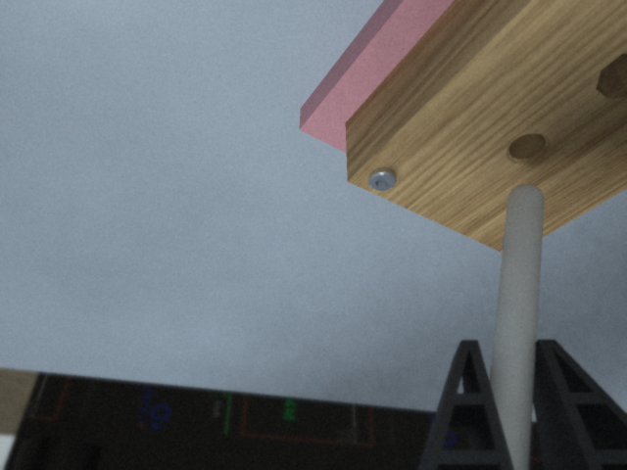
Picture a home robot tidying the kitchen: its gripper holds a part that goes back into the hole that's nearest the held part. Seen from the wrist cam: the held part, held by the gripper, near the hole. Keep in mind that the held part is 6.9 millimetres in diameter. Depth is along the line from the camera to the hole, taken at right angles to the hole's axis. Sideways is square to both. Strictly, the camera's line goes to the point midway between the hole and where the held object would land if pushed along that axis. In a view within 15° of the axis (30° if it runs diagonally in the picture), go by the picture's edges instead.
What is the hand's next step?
Swing the part's back end 17 degrees right, pivoting on its tip. Shift the part 2.6 mm right and 3.2 mm toward the camera. Then slide it straight in.
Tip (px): (526, 187)
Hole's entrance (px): (528, 149)
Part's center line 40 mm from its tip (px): (511, 381)
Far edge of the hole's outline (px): (531, 160)
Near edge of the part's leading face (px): (525, 182)
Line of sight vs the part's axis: 54 degrees
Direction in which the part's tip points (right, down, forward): [0.26, -0.85, 0.46]
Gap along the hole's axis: 6.9 mm
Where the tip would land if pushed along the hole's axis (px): (518, 163)
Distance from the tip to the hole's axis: 4.1 mm
